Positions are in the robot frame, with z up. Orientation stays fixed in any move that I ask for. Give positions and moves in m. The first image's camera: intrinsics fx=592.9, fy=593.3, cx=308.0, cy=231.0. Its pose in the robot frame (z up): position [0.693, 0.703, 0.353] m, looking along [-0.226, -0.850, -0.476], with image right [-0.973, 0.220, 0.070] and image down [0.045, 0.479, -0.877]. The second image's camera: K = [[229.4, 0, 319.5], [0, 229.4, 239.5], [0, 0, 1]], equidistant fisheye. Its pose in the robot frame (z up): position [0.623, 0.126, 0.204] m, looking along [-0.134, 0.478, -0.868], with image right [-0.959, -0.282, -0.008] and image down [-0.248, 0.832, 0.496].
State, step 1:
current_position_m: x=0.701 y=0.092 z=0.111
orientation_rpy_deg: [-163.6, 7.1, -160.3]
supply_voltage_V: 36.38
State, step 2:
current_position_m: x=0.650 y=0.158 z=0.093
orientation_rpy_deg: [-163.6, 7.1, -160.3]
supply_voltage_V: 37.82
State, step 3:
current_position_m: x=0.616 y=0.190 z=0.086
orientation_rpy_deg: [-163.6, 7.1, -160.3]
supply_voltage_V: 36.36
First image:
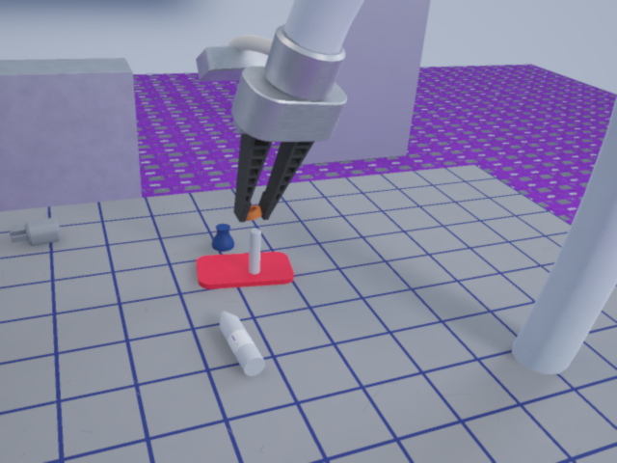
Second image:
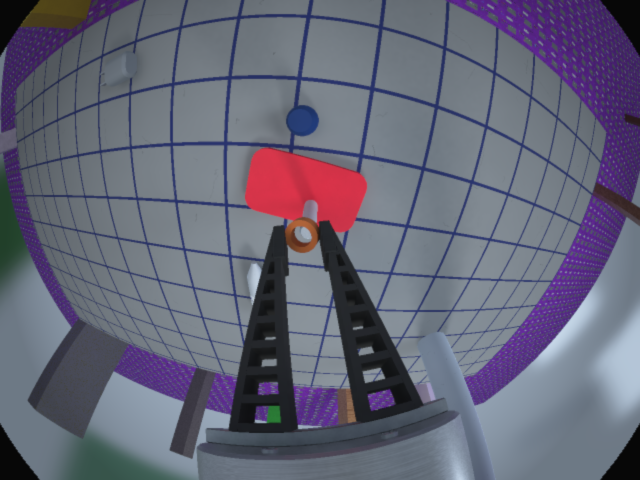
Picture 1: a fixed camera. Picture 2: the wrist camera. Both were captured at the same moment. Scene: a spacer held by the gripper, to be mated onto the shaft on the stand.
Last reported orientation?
[-163.6, 7.1, -160.3]

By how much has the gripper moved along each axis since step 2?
x=-0.034 y=0.032 z=-0.007

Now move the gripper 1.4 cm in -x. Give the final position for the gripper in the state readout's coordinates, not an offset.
x=0.602 y=0.190 z=0.086
